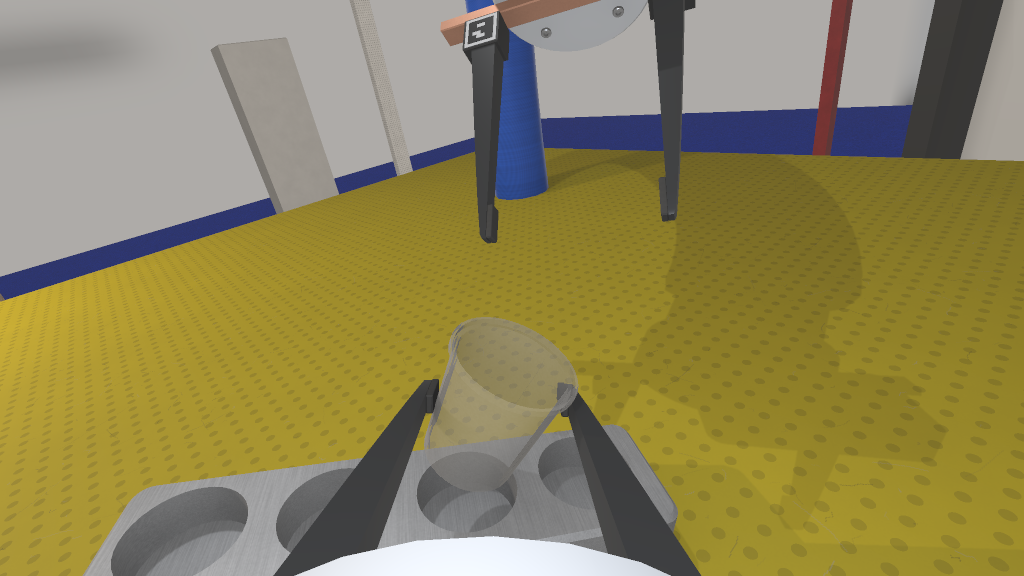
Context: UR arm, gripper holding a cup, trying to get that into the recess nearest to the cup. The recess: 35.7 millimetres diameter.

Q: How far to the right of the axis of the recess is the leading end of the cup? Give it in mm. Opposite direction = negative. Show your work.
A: Leading end at (469, 450), recess at (467, 488)
Gap along the axis ≈ 17.7 mm
Pushed straight in, it lands at (469, 488)
Its miss has a component of 2.0 px to the right
Scale that way ≈ 2.81 px/mm
Offset = 2.0 / 2.81 = 0.7 mm
So: 0.7
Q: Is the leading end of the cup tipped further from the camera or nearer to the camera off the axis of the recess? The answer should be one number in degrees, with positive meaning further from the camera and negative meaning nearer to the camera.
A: 6
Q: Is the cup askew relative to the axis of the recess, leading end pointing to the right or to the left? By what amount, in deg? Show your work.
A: Leading end at (469, 450)
30 mm back along its center line: (502, 386)
If it were straight, that would be at (469, 377)
The difference has a component of 32.1 px to the right
At about 3.18 px/mm, that's 32.1 / 3.18 = 10.1 mm
Its rear end leans asin(10.1 / 30) = 20° that way, so its leading end points to the left
So: left, 20°
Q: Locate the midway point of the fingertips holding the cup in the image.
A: (498, 388)
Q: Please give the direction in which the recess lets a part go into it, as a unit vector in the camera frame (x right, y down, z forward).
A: [-0.04, 0.91, 0.41]
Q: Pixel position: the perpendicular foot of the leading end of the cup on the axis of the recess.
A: (467, 450)
